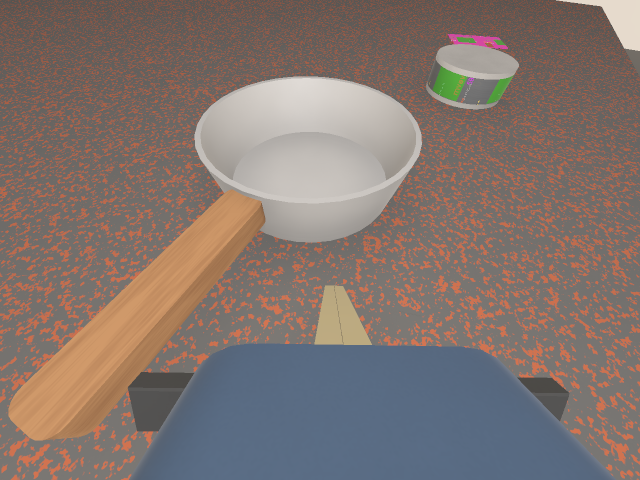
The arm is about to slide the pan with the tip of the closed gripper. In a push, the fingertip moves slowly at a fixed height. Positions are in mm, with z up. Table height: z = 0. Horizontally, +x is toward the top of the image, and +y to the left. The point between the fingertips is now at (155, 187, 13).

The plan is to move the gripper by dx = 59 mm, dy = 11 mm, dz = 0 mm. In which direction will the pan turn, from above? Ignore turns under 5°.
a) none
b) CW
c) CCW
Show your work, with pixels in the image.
The push goes from (333, 291) to (314, 209).
In the image, it goes mostly up.
The center of mass is at (305, 166).
The push's line passes through the center of mass.
Pushing up, through the center of mass, slides it with almost no turn.
Answer: a
